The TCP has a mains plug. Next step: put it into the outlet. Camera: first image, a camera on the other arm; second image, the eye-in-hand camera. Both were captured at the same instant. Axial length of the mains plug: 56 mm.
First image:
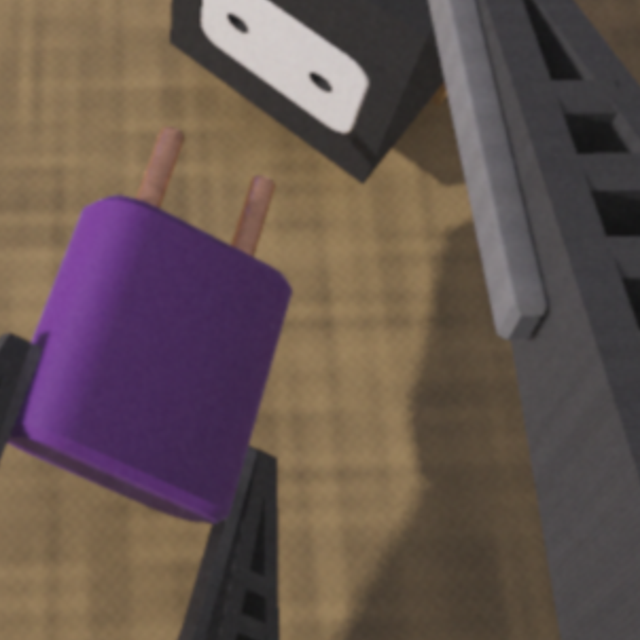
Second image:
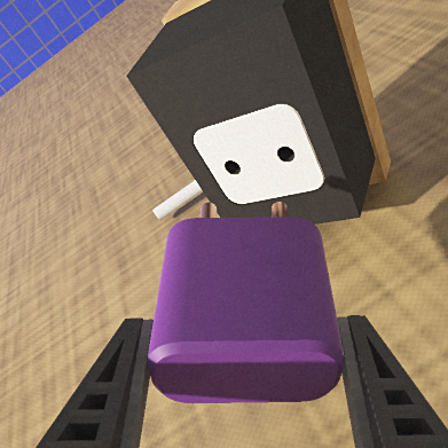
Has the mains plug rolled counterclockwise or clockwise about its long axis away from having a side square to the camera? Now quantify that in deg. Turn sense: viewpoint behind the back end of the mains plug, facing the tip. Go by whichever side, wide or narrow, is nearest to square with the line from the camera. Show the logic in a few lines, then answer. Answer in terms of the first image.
Across its tip, its midline runs from x=163, y=125 to x=274, y=185
Square to the camera, that would run from x=156, y=134 to x=283, y=177
So it's rolled about 23° clockwise
So: 23 degrees clockwise
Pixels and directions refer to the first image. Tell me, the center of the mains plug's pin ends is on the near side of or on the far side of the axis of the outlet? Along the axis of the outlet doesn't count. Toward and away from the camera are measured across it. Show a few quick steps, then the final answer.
The first image: tip at x=219, y=155, outlet at x=278, y=52
The second image: tip at x=244, y=208, outlet at x=258, y=161
Let g be the gap along the axis, d the offset away from the first image's camera, and s the offset to the right in the first image
s ≈ 4.1 mm
In the first image it looks 20.3 mm out along the axis: 0.91 g + 0.41 d = 20.3
In the second image it looks 1.6 mm across the axis (right is positive): 0.56 d + 0.83 s = 1.6
Solving: g = 23.8 mm, d = -3.2 mm
So: Near side
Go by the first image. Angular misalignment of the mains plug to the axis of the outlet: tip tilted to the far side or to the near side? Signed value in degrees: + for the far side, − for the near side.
+6
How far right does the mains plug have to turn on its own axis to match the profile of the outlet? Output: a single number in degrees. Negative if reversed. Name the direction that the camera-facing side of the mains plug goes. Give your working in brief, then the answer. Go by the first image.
Across its tip, its midline runs from x=163, y=125 to x=274, y=185
Matched to the outlet, that would run from x=156, y=135 to x=283, y=176
So it's rolled about 26° right
So: -26
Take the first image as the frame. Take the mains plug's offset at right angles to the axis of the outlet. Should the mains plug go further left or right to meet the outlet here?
left
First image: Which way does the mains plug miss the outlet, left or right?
right
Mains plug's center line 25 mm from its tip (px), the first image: x=174, y=289
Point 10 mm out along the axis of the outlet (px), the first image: x=245, y=90
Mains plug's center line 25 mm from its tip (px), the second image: x=244, y=270
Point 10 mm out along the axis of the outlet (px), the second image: x=248, y=183
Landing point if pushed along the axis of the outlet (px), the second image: x=268, y=151
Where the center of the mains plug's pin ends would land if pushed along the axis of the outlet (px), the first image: x=300, y=61
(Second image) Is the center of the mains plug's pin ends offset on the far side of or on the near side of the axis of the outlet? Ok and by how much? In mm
4.9 mm to the near side
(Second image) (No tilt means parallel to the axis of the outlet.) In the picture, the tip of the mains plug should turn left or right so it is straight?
right
